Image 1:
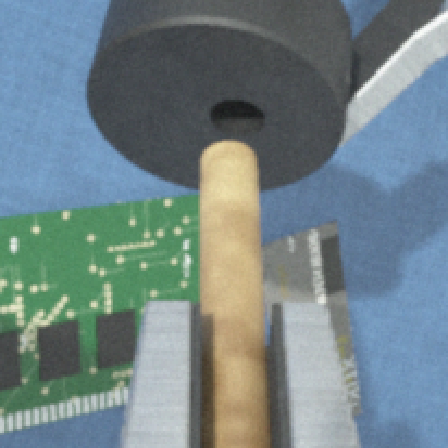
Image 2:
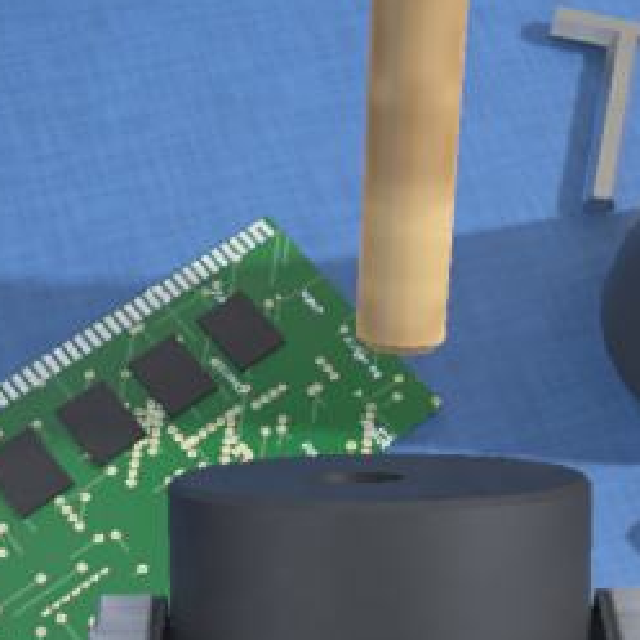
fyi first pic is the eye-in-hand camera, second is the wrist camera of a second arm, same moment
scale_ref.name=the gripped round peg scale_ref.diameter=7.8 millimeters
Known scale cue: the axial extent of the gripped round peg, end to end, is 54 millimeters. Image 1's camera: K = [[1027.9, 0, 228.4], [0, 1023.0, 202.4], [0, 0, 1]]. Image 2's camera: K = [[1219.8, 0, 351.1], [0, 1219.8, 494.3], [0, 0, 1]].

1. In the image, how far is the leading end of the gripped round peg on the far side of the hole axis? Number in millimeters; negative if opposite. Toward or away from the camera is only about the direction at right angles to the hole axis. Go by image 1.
-5.0
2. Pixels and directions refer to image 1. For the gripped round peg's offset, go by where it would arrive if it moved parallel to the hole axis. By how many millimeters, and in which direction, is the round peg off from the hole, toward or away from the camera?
5.0 mm toward the camera
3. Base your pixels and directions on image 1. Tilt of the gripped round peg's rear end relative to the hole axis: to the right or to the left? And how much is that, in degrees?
right, 7°
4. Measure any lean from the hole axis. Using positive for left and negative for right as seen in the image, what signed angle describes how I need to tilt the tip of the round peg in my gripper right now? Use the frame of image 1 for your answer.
-7°
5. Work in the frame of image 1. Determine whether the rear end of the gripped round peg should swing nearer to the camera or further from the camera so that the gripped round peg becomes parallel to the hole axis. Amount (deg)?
further, 11°
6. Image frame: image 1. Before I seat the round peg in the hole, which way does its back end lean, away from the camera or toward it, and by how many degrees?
Toward the camera, by 11 degrees.
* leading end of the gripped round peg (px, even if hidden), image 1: (228, 158)
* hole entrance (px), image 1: (237, 118)
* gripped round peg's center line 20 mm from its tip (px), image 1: (231, 262)
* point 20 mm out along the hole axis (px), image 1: (220, 225)
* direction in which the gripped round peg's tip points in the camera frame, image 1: [-0.02, -0.68, 0.73]
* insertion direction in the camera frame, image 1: [0.13, -0.80, 0.59]
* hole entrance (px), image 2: (357, 477)
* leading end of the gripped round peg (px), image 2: (399, 346)
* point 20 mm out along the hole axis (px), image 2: (355, 256)
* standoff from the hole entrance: 12.0 mm
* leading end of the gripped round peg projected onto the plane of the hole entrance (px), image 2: (400, 481)
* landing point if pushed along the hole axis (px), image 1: (239, 95)
